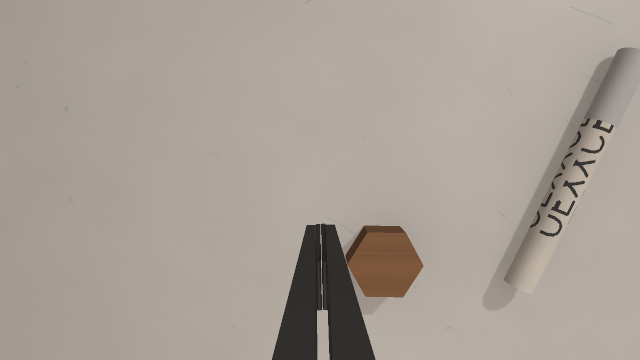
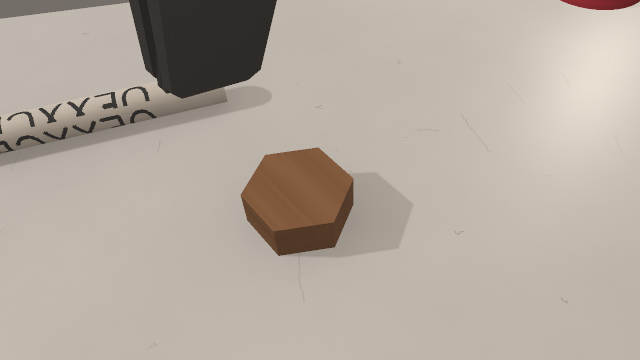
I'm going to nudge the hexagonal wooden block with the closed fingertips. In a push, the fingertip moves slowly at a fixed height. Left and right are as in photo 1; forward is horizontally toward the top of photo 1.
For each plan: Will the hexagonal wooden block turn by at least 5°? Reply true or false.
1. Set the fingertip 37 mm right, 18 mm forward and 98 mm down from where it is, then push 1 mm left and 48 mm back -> false
